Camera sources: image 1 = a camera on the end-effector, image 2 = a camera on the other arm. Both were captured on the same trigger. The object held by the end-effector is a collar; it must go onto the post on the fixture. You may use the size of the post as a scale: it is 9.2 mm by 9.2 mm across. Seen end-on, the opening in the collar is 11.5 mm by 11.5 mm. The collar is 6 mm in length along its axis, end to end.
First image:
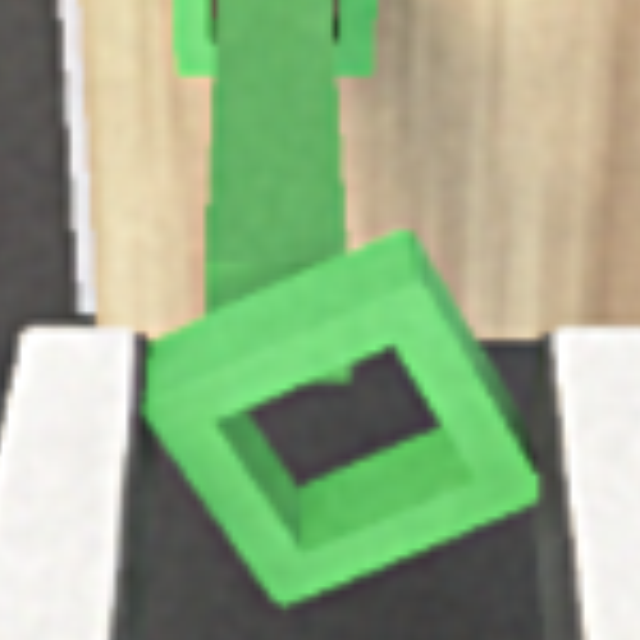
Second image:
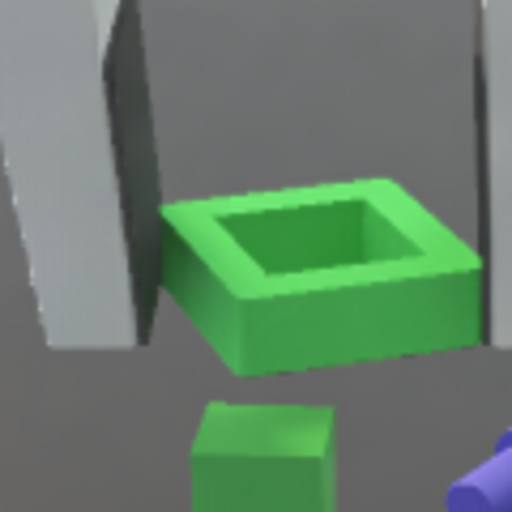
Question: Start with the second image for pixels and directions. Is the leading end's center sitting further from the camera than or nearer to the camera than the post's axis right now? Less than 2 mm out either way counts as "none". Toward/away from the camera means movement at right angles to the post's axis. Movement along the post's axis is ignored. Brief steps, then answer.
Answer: The second image: leading end at (315, 313), post at (263, 429)
The first image: leading end at (339, 388), post at (277, 322)
Let g be the gap along the axis, d the offset away from the second image's camera, and s the offset to the right in the second image
s ≈ 3.8 mm
In the second image it looks 8.0 mm out along the axis: 0.92 g + 0.39 d = 8.0
In the first image it looks 4.0 mm out along the axis: 0.55 g - 0.83 d - 0.1 s = 4.0
Solving: g = 8.5 mm, d = 0.4 mm
Final answer: none

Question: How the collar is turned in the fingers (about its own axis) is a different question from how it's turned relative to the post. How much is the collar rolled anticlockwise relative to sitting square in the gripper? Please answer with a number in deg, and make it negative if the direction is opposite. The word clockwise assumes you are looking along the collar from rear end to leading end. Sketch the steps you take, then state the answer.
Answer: Across its leading end, its midline runs from (195, 329) to (433, 298)
Square in the fingers, that would run from (189, 306) to (444, 321)
So it's rolled about 26° anticlockwise
Final answer: 26

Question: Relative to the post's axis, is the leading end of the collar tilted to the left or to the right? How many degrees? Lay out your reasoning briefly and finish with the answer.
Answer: Leading end at (315, 313)
10 mm back along its center line: (319, 179)
If it were straight, that would be at (313, 176)
The difference has a component of 5.1 px to the right
At about 14.69 px/mm, that's 5.1 / 14.69 = 0.3 mm
Its rear end leans asin(0.3 / 10) = 2° that way, so its leading end points to the left
Final answer: 2 degrees left

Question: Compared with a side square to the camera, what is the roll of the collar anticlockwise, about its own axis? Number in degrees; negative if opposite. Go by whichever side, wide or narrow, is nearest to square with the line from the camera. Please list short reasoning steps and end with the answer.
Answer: Across its leading end, its midline runs from (195, 329) to (433, 298)
Square to the camera, that would run from (188, 310) to (444, 316)
So it's rolled about 21° anticlockwise
Final answer: 21

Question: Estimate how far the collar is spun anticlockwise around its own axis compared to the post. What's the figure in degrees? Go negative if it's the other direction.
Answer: 26

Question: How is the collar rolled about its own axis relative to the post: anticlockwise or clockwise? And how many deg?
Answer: 26 degrees anticlockwise

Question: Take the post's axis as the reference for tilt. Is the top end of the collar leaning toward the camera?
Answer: Yes

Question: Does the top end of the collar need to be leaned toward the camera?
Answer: No
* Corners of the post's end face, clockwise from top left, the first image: (203, 262), (349, 260), (348, 381), (206, 383)
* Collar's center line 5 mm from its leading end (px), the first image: (345, 442)
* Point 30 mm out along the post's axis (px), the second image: (254, 16)
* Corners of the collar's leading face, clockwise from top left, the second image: (156, 282), (385, 252), (486, 347), (237, 381)
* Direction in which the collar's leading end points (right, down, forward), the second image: [0.02, 0.91, 0.41]
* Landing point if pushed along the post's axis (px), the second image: (317, 427)
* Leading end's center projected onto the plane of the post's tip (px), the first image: (335, 311)
